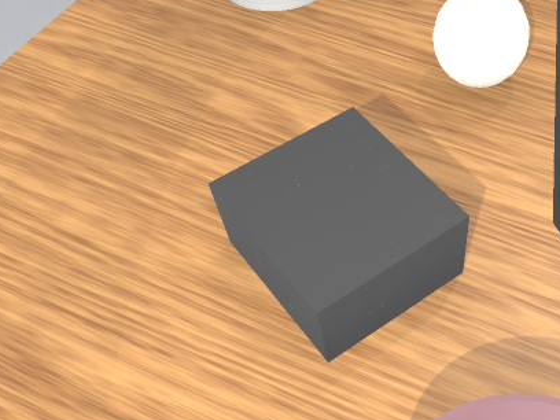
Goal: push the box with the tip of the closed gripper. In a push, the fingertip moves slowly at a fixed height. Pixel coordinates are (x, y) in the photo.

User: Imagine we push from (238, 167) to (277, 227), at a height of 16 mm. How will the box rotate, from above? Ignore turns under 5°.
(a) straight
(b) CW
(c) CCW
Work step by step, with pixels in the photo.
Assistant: In the photo, it goes mostly down.
The center of mass is at (341, 230). Projected to the push's height, it's at (342, 239).
The push's line passes left of the center of mass.
Pushing down, left of the center of mass, turns it counterclockwise.
Answer: c
